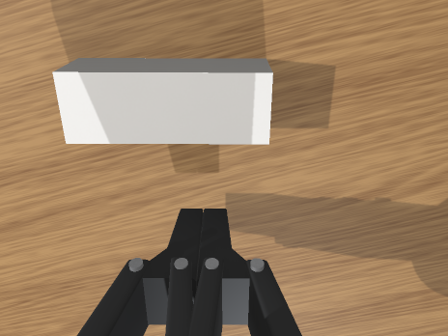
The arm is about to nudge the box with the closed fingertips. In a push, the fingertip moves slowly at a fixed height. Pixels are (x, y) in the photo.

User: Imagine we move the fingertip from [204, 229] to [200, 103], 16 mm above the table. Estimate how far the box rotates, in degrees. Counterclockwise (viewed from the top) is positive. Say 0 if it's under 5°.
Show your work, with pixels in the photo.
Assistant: In the photo, it goes mostly up.
The center of mass is at [170, 99]. Projected to the push's height, it's at [168, 103].
The push's line passes right of the center of mass.
Pushing up, right of the center of mass, turns it counterclockwise.
Answer: 20
